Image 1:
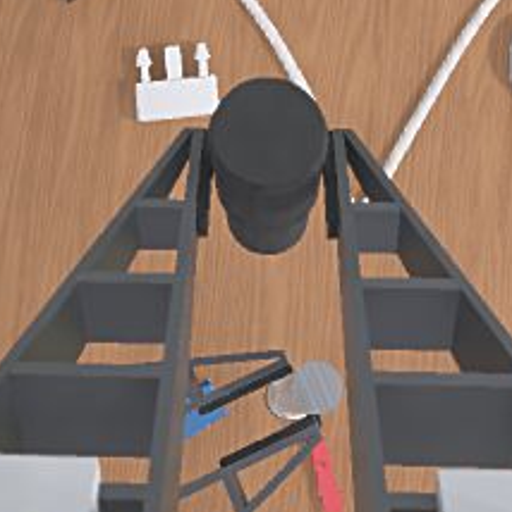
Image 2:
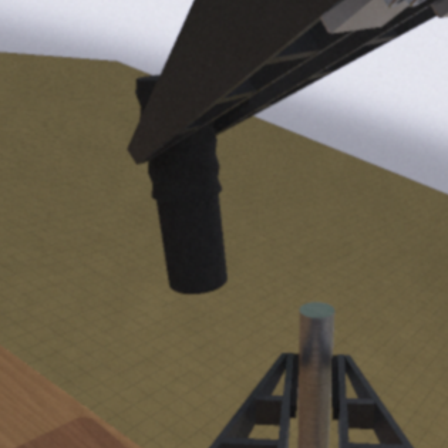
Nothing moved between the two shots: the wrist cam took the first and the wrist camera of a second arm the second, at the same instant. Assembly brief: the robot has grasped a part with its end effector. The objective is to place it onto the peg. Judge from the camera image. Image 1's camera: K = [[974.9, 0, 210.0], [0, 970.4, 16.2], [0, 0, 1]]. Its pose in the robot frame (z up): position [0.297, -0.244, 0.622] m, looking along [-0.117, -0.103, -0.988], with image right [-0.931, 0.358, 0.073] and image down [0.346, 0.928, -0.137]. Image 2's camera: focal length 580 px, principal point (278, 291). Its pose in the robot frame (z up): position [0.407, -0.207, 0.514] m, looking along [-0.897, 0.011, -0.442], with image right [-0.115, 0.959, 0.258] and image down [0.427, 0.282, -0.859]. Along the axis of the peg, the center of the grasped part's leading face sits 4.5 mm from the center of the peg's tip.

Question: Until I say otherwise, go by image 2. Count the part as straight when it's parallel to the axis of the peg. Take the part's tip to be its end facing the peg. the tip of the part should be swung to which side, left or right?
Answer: left
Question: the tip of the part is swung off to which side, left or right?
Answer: right
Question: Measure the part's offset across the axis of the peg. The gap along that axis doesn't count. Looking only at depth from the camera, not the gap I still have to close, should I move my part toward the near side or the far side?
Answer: Toward the near side.
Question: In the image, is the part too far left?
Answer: Yes
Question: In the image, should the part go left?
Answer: No
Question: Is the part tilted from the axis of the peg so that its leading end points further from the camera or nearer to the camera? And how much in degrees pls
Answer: 0°
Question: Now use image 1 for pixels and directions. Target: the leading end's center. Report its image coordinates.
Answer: (267, 214)
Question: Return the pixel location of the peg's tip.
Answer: (317, 387)
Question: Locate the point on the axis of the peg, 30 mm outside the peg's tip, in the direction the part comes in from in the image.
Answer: (334, 382)
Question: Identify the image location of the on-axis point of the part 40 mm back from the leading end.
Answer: (267, 147)
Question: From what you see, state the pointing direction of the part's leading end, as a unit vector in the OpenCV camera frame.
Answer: [0.05, 0.42, 0.91]
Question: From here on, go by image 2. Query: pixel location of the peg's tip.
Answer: (317, 309)
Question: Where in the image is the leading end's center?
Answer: (198, 282)
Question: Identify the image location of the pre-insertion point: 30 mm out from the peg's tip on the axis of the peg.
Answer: (320, 187)
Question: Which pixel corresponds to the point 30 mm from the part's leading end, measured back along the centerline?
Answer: (183, 161)
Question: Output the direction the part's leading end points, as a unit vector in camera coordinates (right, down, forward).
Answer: [0.06, 0.90, 0.43]
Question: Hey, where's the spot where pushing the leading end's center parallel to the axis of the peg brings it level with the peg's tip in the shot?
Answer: (199, 298)
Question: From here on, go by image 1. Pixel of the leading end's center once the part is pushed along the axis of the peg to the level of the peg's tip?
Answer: (266, 219)
